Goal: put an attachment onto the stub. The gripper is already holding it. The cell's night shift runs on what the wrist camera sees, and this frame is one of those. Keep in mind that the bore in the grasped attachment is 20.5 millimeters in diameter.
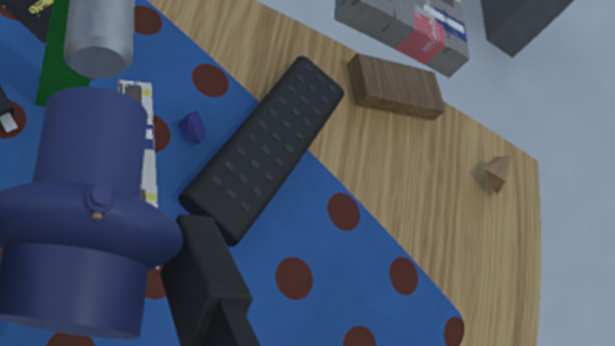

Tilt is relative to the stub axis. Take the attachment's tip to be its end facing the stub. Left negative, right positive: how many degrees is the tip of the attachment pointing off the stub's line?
3.1°

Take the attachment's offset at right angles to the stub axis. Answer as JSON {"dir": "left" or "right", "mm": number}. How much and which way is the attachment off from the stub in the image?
{"dir": "right", "mm": 0.9}

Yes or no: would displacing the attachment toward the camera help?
No

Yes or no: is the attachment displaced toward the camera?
Yes

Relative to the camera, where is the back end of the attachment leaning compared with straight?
Away from the camera

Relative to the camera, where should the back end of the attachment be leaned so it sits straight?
Toward the camera
